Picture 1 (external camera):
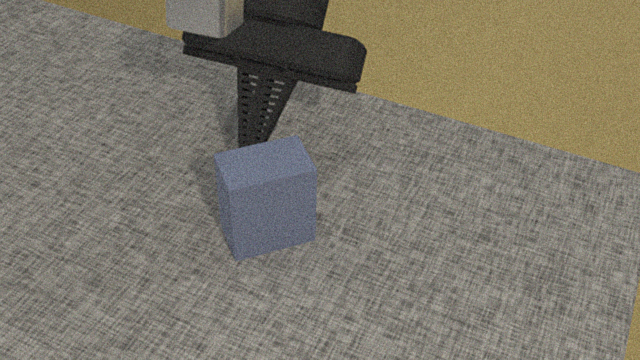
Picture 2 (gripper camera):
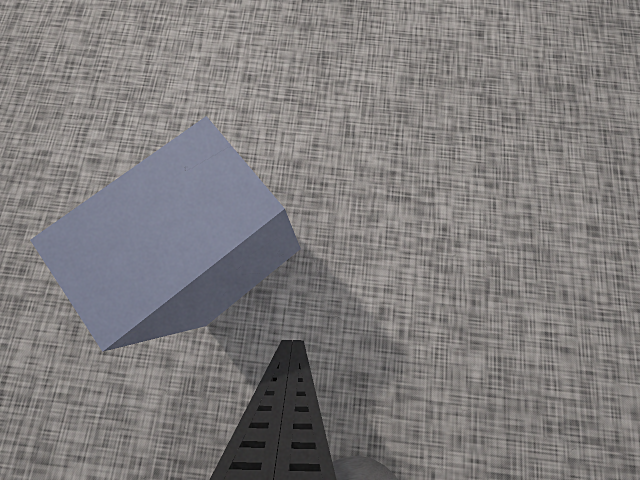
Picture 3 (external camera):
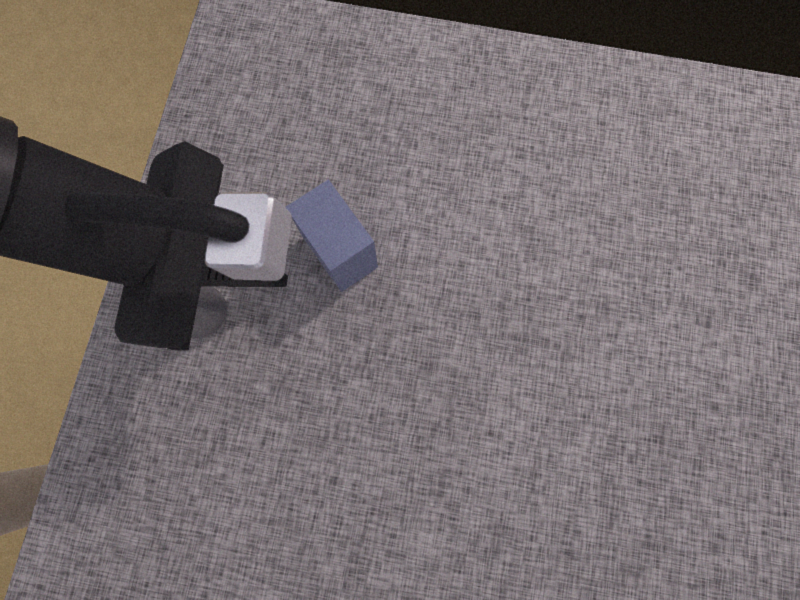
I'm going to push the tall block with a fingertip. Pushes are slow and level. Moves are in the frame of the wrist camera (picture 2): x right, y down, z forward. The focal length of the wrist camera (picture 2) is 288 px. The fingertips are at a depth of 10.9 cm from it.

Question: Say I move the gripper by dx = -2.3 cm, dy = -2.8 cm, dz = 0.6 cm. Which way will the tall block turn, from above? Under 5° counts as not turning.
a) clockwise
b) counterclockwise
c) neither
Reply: c

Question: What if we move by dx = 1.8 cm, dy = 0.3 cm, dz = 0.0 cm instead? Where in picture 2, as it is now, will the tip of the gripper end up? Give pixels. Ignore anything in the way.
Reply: (340, 353)
